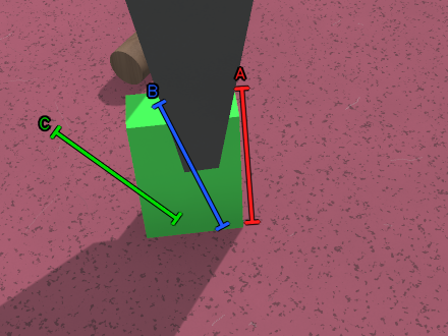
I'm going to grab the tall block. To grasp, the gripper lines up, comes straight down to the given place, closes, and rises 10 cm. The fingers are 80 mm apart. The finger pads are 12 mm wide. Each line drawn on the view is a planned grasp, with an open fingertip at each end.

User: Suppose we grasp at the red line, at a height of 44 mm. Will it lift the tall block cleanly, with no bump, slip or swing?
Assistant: Yes
